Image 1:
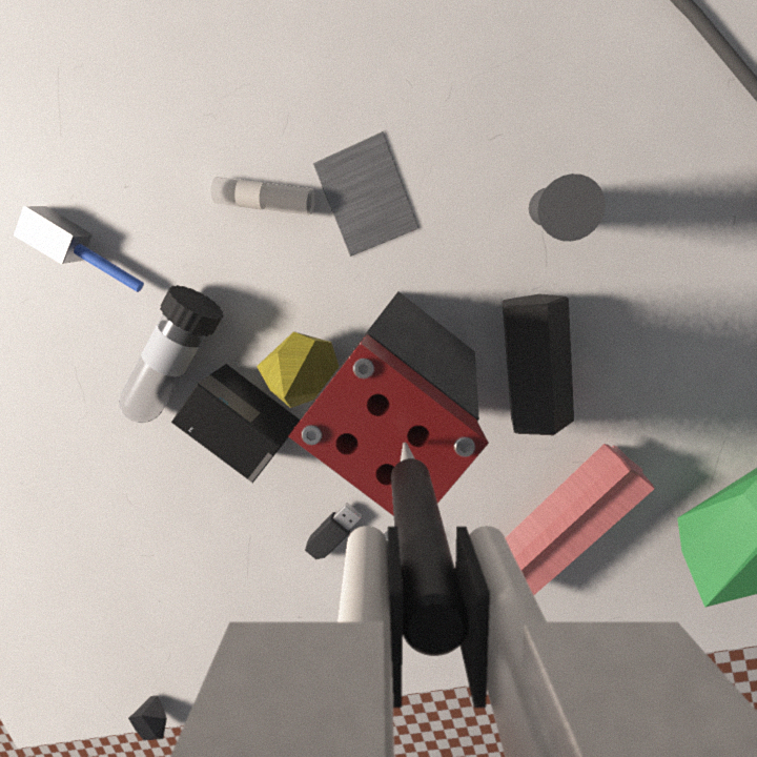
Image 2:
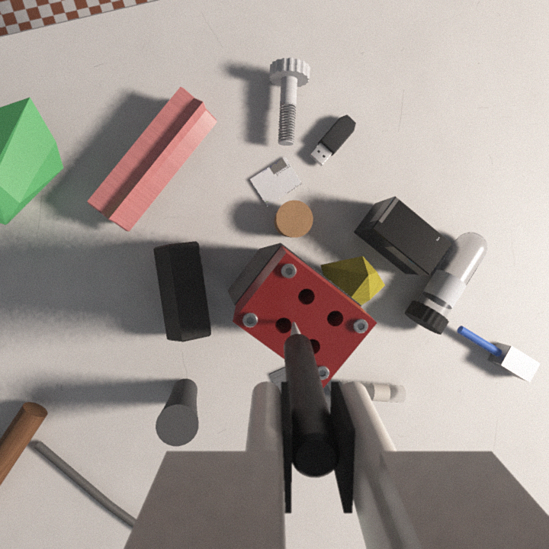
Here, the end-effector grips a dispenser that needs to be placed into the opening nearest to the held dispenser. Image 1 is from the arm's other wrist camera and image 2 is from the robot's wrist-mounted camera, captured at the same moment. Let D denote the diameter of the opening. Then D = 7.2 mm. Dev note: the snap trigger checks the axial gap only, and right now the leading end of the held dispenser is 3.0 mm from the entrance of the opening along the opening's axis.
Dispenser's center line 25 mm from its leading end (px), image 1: x=409, y=469
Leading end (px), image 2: x=293, y=323
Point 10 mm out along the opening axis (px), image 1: x=419, y=445

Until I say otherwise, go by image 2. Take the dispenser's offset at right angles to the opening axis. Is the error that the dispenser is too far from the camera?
No

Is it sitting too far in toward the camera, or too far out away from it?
Too far in toward the camera
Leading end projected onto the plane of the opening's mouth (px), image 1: x=405, y=441
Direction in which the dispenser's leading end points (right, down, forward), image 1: [0.00, -0.16, 0.99]
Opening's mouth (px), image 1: x=418, y=436
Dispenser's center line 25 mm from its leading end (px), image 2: x=296, y=341
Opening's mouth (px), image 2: x=283, y=325

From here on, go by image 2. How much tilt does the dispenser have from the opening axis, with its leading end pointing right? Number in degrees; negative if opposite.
2

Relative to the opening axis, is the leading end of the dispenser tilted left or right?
Right
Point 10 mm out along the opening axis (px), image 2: x=285, y=332
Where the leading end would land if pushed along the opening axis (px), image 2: x=293, y=321
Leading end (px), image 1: x=405, y=444
